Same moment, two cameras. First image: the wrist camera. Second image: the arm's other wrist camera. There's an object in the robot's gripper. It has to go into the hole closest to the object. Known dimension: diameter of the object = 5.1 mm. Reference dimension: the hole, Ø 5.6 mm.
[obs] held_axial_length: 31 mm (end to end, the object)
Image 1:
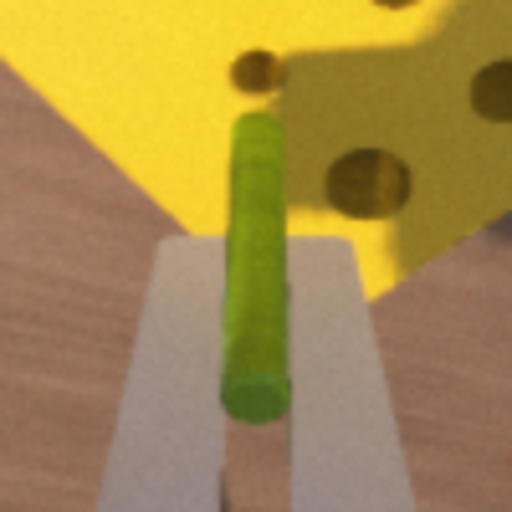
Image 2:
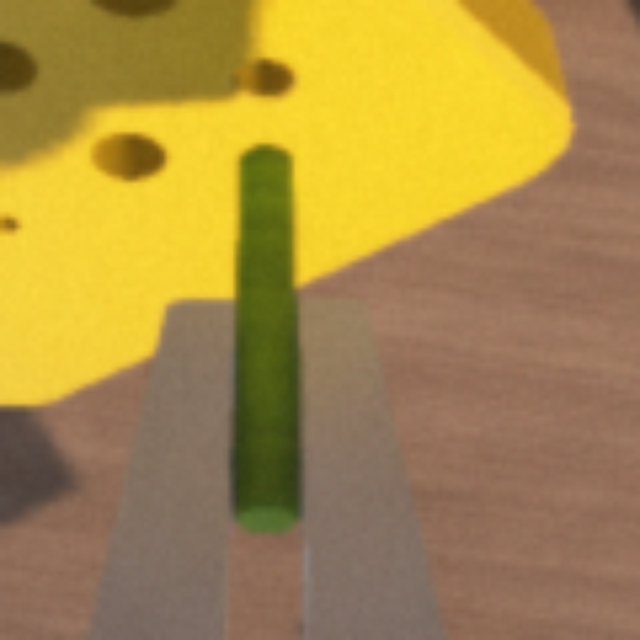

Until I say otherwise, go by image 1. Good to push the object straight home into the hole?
Yes. It's lined up and straight, so guide it straight in.
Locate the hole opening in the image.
(257, 75)
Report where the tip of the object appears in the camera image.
(256, 129)
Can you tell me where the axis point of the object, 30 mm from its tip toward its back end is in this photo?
(255, 395)
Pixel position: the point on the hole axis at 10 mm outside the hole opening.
(258, 138)
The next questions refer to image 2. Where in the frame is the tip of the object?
(265, 158)
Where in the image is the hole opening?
(264, 81)
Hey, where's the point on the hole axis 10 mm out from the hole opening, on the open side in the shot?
(264, 171)
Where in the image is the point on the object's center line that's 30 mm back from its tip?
(267, 511)
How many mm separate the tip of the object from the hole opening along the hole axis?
8.6 mm
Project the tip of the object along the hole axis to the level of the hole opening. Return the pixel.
(265, 82)
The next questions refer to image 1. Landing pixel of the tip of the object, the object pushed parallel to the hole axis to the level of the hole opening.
(256, 75)
